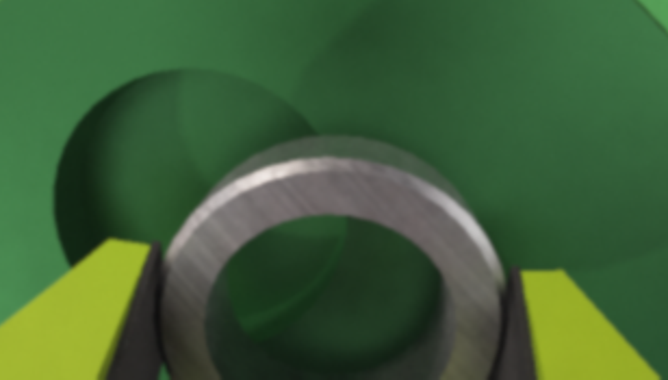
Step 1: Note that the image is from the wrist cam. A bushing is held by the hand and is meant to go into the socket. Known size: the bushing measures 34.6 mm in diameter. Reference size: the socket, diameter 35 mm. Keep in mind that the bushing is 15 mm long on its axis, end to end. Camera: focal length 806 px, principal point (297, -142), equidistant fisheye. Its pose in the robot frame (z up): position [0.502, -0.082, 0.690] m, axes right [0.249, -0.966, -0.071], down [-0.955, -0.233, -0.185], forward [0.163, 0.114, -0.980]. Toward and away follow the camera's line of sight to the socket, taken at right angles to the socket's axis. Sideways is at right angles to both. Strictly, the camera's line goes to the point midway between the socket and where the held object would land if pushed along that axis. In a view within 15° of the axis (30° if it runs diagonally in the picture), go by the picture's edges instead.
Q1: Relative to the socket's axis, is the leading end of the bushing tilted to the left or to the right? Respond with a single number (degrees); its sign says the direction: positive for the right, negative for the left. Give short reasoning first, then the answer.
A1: Leading end at (333, 282)
10 mm back along its center line: (331, 313)
If it were straight, that would be at (331, 313)
The difference has a component of 0.0 px to the right
At about 9.87 px/mm, that's 0.0 / 9.87 = 0.0 mm
Its tail end leans asin(0.0 / 10) = 0° that way
Final answer: 0
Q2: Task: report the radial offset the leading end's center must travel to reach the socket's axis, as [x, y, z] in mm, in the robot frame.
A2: [2.7, 17.3, 0.0]
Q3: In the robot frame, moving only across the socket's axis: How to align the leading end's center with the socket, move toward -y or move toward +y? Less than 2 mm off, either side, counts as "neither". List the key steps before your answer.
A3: Move to the right ≈ -17.5 mm, along [-0.10, -0.99, 0.00]
Move away from the viewer ≈ -1.0 mm, along [-0.99, 0.10, 0.00]
y: -17.5 × -0.99 + -1.0 × 0.1 = 17.2 mm
Final answer: +y
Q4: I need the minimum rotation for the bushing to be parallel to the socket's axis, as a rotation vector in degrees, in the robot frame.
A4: [0, 0, 0]
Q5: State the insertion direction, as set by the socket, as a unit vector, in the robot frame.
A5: [0.00, 0.00, -1.00]
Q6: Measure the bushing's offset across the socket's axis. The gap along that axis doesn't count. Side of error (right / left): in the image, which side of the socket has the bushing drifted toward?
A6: Right
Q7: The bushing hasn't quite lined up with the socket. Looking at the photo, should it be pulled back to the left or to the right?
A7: It should be pulled back to the left.
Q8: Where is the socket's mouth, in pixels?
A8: (194, 215)
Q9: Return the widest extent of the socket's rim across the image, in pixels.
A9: 298 px
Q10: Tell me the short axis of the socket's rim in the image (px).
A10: 275 px
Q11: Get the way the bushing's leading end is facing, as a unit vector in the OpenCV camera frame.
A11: [0.07, 0.19, 0.98]
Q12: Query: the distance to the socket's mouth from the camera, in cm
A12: 9.6 cm
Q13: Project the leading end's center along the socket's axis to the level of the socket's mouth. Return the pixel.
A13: (334, 276)
